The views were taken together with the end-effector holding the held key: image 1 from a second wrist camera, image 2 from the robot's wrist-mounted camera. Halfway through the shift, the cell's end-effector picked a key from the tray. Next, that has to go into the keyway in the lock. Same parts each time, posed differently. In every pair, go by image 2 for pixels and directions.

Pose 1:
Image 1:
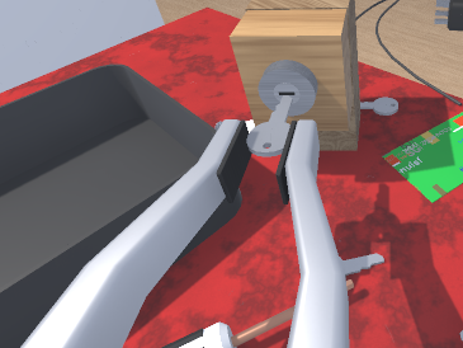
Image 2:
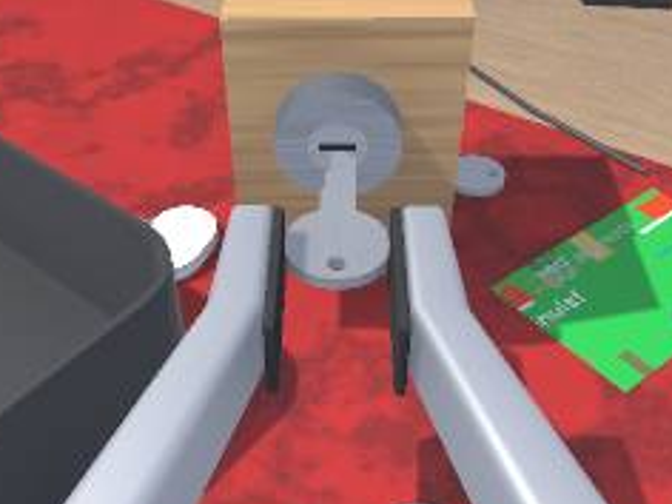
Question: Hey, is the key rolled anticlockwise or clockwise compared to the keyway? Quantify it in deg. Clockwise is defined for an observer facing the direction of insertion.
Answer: 0°

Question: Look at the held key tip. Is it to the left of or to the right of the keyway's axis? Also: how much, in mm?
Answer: 0.0 mm

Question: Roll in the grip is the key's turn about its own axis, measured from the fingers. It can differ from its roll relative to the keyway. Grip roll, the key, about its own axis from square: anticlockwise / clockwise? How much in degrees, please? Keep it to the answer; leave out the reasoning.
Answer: 0°
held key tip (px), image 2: [337, 153]
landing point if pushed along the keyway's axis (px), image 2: [337, 147]

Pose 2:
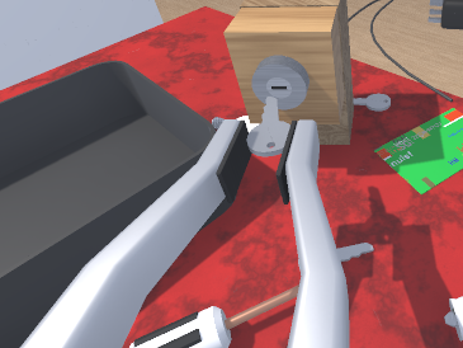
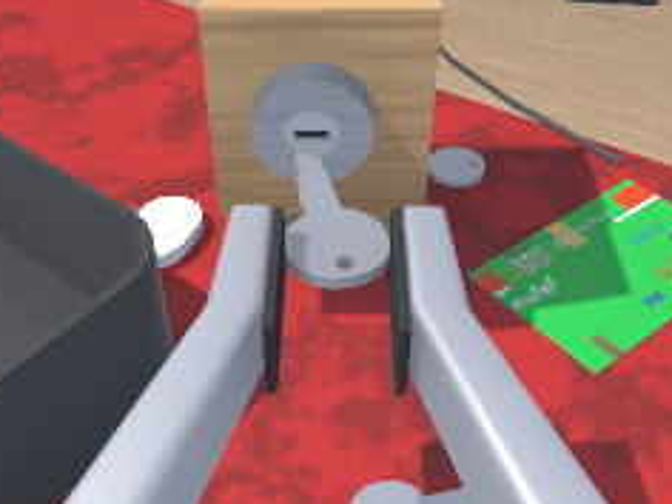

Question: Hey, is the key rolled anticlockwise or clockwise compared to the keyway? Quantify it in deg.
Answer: 0°

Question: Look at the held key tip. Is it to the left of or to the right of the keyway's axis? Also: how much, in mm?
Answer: left, 2.7 mm

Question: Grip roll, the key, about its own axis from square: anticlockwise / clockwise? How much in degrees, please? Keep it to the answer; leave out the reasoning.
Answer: 0°
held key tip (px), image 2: [299, 157]
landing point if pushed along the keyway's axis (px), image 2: [301, 129]

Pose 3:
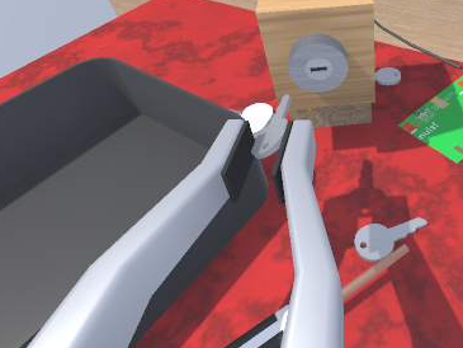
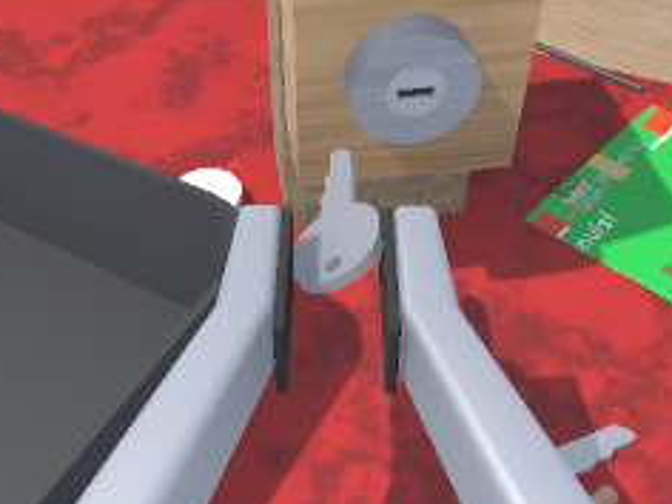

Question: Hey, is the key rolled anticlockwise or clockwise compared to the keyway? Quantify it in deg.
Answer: anticlockwise, 32°

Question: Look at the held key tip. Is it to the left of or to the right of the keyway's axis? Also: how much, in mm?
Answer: left, 21.9 mm

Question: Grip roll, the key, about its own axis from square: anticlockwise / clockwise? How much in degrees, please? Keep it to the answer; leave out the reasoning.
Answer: anticlockwise, 32°
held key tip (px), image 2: [337, 153]
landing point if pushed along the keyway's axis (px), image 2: [334, 140]
